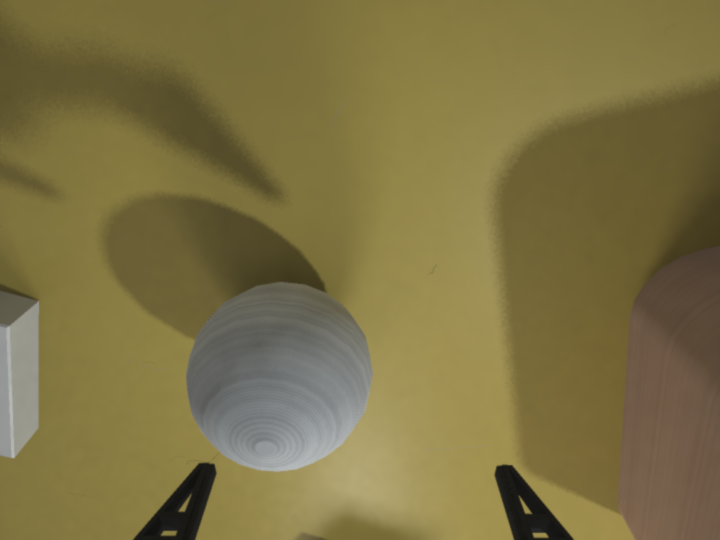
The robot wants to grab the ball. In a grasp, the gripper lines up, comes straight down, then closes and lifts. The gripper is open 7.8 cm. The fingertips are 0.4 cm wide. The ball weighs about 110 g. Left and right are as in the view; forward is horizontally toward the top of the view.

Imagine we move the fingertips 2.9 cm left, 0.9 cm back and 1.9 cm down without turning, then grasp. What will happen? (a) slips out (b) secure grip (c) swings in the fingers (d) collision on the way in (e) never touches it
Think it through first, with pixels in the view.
Open fingertips: (149, 434) and (386, 435)
Their height above the table: 6.7 cm
Way in: clear.
The fingers overlap it by 0.4 cm from their tips.
They meet a corner or a slope.
That's too steep for friction to hold.
Answer: a

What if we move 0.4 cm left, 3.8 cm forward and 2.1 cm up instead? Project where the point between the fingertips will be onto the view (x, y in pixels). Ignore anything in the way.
(334, 438)

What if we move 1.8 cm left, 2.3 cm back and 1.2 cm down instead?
(302, 481)

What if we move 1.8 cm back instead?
(356, 509)

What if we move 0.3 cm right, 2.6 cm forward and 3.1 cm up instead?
(371, 527)

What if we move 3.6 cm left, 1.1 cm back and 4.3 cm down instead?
(262, 385)

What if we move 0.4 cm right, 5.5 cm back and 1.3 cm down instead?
(367, 532)

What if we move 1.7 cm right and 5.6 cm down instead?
(400, 342)

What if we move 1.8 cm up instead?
(355, 533)
